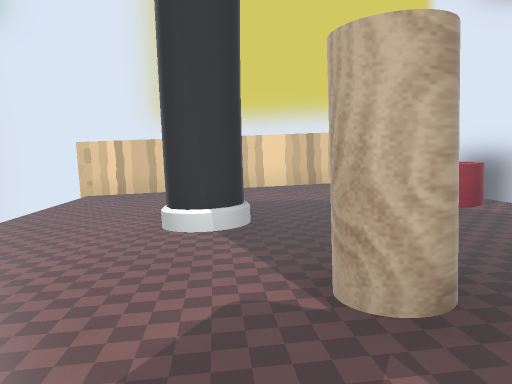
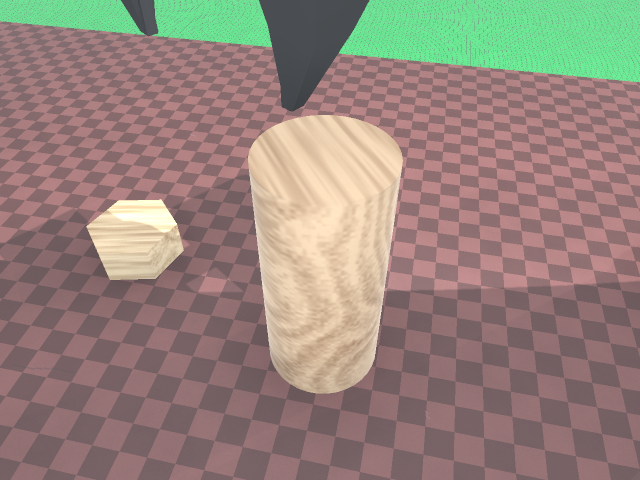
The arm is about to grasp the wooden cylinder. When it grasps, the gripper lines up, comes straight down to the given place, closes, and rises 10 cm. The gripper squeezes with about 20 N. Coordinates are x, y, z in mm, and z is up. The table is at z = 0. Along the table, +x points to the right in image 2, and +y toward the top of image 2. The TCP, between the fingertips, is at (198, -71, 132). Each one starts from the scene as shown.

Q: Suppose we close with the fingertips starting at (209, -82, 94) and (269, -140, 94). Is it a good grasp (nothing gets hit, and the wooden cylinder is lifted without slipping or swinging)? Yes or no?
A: Yes

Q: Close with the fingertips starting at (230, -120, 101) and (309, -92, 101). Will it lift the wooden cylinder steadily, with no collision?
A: No.

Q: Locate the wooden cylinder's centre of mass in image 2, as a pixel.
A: (323, 268)

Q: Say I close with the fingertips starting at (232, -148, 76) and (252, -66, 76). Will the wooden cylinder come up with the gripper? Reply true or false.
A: true

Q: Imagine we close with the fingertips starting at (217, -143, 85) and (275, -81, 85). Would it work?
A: Yes

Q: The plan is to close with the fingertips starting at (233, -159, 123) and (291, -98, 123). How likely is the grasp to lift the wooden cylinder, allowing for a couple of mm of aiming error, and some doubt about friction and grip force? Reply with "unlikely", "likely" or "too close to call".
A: unlikely

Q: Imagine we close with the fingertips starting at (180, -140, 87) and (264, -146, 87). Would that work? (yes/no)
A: no

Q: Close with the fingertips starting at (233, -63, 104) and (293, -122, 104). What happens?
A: It slips out as the fingers close.

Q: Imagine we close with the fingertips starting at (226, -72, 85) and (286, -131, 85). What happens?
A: It's held firmly, and lifts cleanly.

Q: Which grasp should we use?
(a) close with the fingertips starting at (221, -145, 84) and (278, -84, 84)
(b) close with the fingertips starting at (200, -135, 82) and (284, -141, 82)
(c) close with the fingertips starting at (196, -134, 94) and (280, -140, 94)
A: (a)
